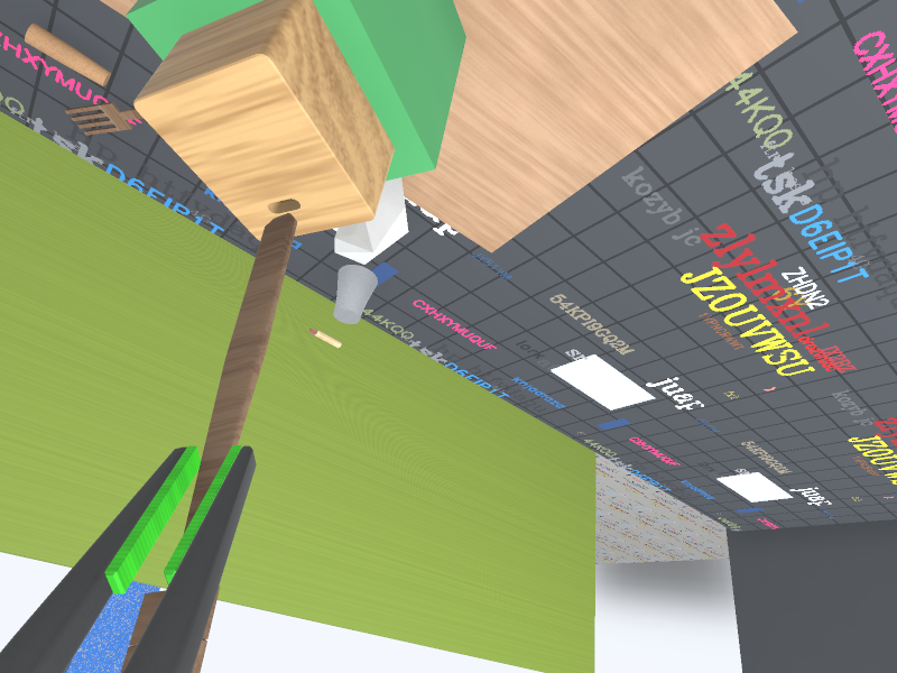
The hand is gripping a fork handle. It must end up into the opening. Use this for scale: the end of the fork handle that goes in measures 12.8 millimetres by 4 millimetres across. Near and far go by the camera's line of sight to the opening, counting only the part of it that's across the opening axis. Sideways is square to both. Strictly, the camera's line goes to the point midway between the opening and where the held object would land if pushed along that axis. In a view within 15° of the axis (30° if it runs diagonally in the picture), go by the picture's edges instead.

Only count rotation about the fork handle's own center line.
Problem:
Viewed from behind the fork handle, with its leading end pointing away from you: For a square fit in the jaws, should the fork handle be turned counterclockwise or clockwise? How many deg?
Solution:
21° clockwise

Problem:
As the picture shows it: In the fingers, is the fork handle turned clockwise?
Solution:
No
